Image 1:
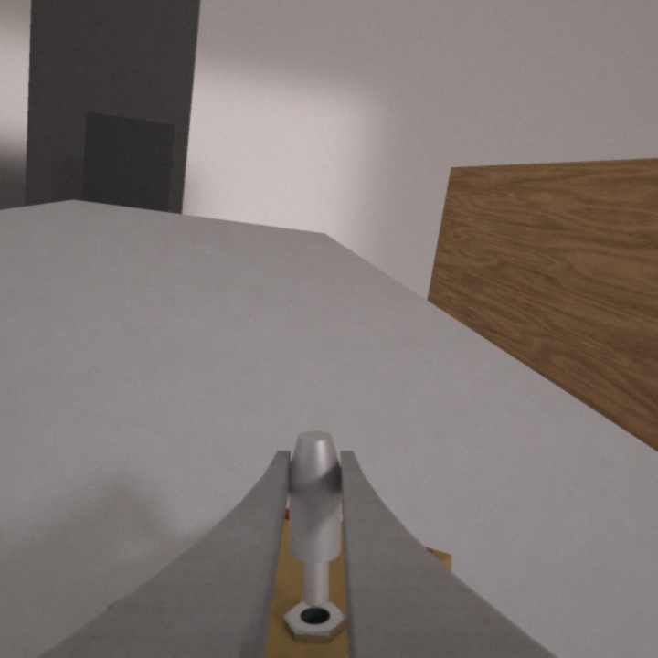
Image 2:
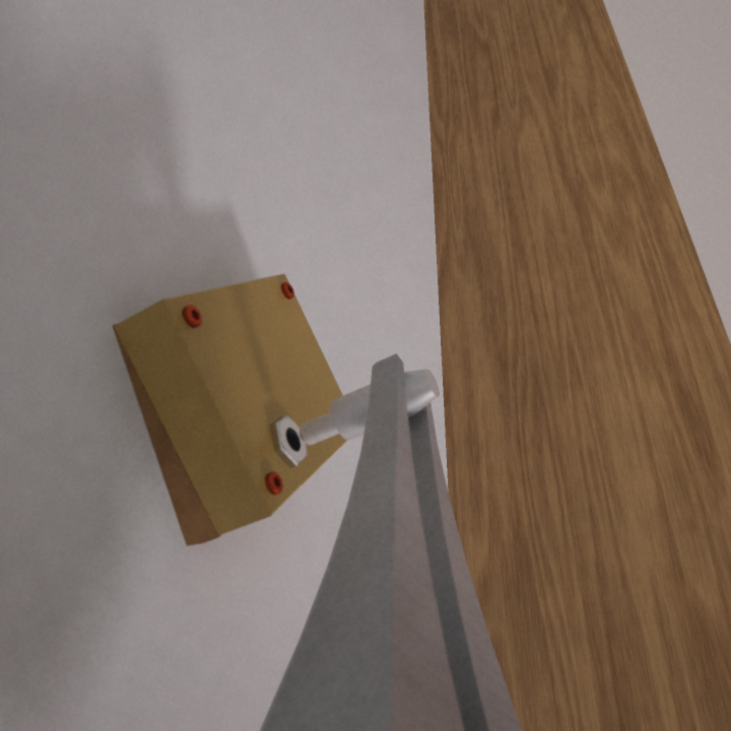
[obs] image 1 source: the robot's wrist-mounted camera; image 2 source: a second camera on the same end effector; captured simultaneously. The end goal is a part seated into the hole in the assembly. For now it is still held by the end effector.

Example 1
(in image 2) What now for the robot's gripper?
It's lined up and straight, so slide it straight in.
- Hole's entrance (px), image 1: [315, 615]
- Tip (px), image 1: [315, 601]
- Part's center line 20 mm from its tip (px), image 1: [314, 507]
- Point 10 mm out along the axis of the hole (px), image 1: [315, 569]
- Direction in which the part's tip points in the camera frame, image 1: [0.00, 0.99, 0.13]
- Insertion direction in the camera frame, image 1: [0.00, 0.99, 0.13]
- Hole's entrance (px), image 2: [293, 439]
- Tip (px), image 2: [304, 435]
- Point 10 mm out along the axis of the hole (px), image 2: [327, 425]
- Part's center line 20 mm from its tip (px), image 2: [375, 406]
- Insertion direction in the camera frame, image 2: [-0.86, 0.38, 0.35]
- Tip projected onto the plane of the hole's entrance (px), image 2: [293, 439]
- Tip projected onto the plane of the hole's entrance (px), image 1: [315, 616]
